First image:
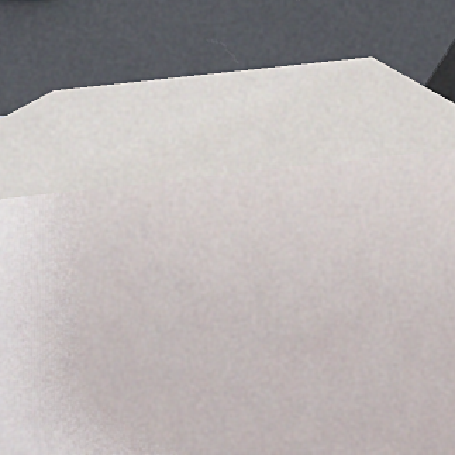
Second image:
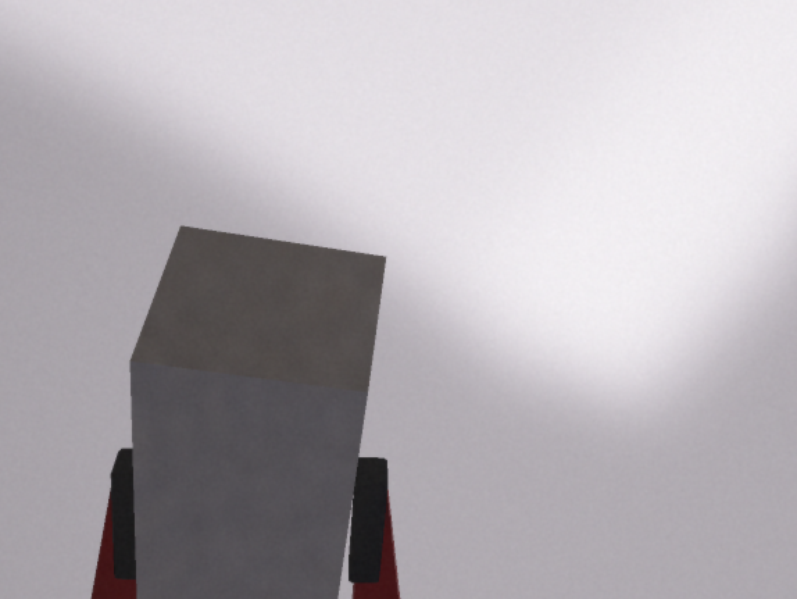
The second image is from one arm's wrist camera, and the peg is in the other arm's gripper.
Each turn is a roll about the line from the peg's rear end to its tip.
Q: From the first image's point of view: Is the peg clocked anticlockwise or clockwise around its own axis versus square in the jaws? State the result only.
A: Anticlockwise
